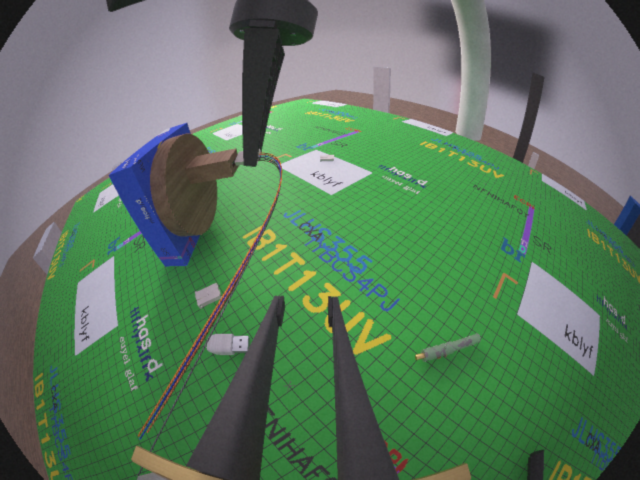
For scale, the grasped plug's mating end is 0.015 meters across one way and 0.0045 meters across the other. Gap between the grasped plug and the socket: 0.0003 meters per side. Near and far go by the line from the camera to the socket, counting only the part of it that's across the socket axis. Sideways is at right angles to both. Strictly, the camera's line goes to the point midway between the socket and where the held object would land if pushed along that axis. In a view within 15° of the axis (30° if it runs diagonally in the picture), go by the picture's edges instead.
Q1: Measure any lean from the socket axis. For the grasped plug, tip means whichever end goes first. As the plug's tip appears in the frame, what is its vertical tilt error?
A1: Tip tilted up
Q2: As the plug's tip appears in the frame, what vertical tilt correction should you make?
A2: Tip tilted down
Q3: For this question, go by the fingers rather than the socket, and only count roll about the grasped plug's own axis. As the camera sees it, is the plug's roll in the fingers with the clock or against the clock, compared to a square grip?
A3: against the clock
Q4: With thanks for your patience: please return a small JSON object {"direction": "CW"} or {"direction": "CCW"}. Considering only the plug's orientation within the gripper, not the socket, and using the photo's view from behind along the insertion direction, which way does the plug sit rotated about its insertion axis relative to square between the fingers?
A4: {"direction": "CCW"}
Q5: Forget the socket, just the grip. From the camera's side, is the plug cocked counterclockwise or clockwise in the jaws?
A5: counterclockwise
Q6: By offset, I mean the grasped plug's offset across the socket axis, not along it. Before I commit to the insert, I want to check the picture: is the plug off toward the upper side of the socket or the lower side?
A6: It's off toward the upper side in the picture.
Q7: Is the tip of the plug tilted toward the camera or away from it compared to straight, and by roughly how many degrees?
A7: Away from the camera, 7°
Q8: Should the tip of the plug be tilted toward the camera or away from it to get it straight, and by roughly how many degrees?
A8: Toward the camera, 7°
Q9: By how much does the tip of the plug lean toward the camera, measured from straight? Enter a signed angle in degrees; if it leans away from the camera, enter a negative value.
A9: -7°
